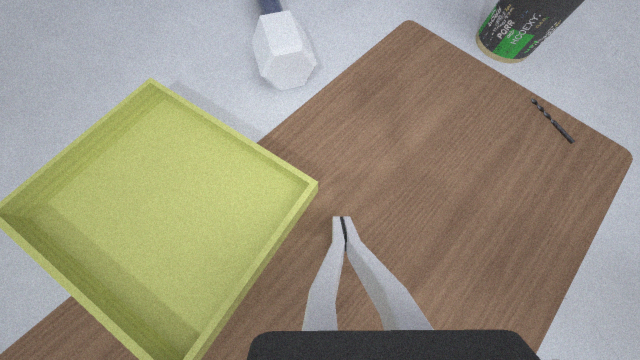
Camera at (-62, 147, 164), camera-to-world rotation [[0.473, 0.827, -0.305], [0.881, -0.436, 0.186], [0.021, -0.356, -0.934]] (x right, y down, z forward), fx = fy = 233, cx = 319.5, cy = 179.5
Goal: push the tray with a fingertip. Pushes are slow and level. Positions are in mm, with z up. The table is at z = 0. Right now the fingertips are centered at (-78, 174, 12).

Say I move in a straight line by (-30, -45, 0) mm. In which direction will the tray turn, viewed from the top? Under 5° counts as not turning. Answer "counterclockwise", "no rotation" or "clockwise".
no rotation

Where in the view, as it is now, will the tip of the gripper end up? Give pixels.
(258, 216)
